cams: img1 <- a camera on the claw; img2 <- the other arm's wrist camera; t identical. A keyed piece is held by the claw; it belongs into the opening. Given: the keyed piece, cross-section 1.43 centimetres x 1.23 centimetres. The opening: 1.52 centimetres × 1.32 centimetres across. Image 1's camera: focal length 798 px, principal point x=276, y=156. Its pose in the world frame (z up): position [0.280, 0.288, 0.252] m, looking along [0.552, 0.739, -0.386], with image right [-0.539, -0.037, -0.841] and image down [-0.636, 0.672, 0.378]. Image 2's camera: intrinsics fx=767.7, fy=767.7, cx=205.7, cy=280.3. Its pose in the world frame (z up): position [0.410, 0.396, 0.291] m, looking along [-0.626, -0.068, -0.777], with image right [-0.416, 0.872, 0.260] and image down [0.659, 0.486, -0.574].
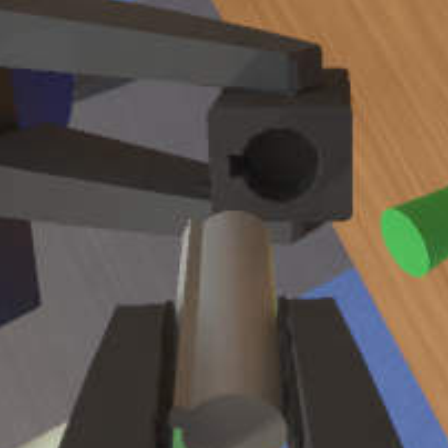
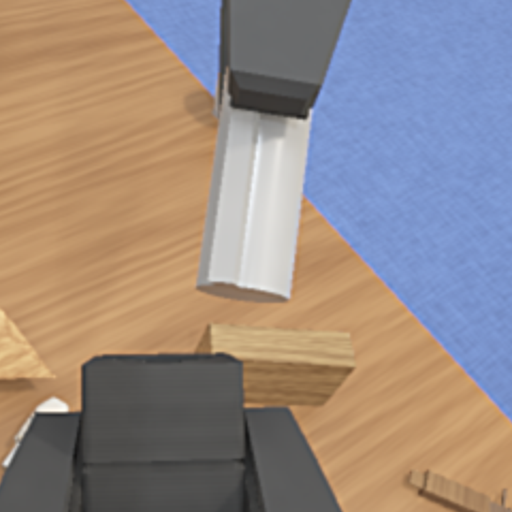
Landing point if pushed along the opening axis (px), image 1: x=239, y=223
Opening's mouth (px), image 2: x=162, y=358
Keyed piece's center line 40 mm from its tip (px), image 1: x=234, y=425
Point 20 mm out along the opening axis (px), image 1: x=271, y=208
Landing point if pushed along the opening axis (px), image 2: x=243, y=360
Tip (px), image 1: x=233, y=243
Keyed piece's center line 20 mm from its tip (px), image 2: x=261, y=148
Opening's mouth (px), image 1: x=280, y=165
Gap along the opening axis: 9 mm
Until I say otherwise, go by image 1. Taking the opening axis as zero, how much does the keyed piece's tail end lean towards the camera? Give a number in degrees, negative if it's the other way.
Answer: -7
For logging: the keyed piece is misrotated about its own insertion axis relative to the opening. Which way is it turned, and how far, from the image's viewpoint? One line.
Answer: clockwise 26 degrees
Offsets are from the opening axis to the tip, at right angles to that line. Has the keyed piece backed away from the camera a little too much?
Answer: Yes
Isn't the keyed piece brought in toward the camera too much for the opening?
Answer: No
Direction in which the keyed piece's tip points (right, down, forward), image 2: [-0.14, 0.98, -0.16]
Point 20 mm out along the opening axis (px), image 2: x=160, y=214
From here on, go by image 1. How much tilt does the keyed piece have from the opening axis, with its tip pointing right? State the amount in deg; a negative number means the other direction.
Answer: -9
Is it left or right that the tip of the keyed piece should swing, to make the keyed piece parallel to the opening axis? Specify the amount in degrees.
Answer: Right, 9°
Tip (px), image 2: x=242, y=294
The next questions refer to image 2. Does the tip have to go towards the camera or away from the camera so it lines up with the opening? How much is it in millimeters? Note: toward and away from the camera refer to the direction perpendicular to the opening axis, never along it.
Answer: Away, 7 mm
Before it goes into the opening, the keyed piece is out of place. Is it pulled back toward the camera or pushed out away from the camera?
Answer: Pulled back
